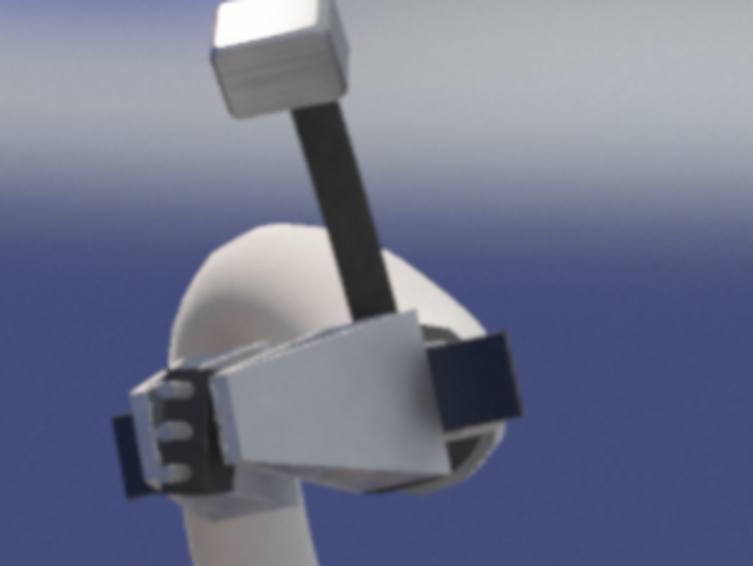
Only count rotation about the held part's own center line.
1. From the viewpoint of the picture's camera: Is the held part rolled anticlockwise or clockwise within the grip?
Clockwise
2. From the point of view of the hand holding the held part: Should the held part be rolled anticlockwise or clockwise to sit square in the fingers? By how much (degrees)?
Clockwise, 13 degrees
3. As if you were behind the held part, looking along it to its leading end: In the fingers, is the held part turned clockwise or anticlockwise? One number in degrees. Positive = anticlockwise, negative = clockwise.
13
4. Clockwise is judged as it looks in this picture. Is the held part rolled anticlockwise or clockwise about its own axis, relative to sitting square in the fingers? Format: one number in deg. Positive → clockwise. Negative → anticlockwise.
13
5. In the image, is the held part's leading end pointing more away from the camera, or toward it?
Toward
